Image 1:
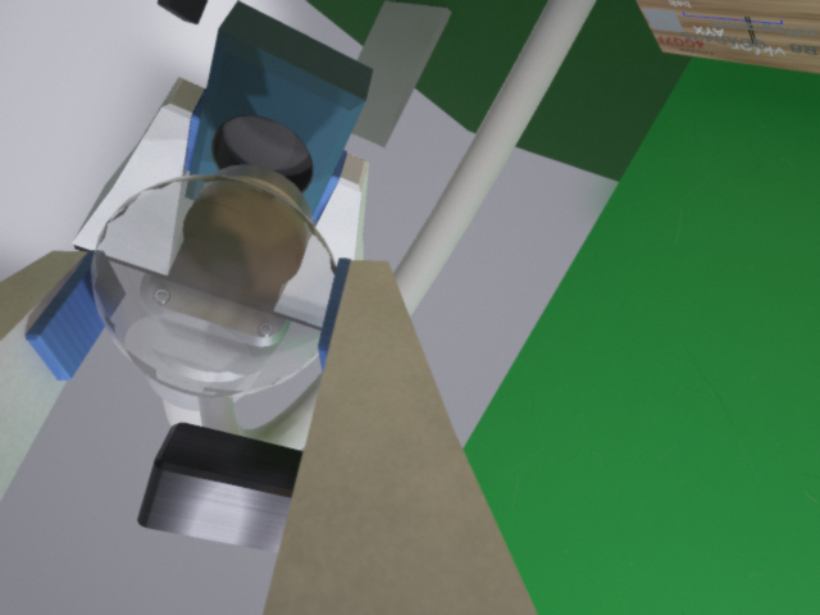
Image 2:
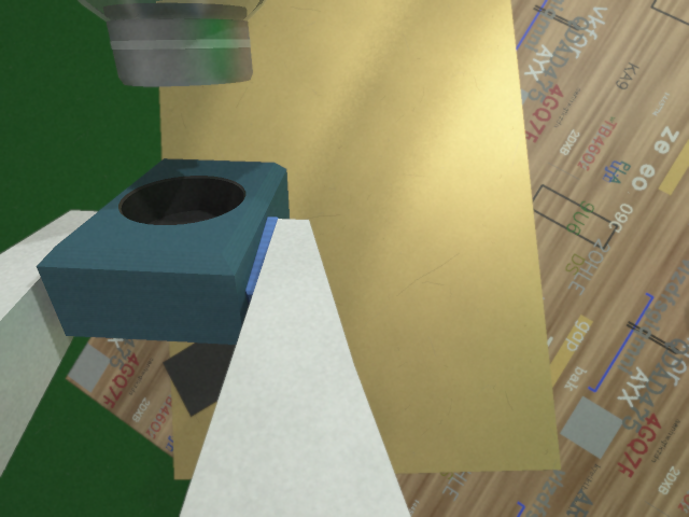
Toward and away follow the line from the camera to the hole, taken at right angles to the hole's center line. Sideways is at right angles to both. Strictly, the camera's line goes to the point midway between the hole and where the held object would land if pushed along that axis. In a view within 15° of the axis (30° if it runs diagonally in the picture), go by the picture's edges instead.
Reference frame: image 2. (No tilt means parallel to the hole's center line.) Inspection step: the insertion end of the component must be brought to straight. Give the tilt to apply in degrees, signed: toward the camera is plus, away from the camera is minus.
-6°
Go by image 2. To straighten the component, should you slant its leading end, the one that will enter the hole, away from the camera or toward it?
away
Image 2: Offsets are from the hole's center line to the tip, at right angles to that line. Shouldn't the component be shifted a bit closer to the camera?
Yes
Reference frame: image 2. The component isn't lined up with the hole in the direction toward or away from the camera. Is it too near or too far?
Too far
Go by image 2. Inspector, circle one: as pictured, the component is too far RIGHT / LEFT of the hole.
Right
